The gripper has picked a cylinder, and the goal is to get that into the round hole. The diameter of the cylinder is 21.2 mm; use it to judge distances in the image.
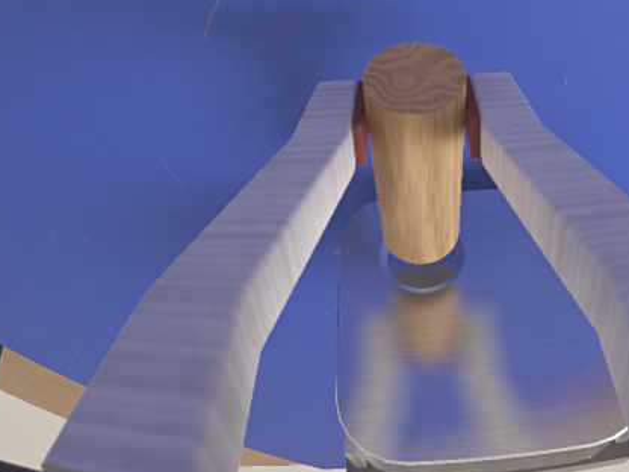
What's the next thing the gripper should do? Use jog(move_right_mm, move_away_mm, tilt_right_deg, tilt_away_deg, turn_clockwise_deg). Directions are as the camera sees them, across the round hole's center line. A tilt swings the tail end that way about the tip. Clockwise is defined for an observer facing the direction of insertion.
jog(0.1, 0.0, -1, 0, 0)
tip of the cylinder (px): (420,230)
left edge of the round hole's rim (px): (386,256)
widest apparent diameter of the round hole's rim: 72 px
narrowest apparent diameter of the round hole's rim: 62 px
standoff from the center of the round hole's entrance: 1.40 cm
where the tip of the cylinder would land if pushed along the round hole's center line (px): (421,254)
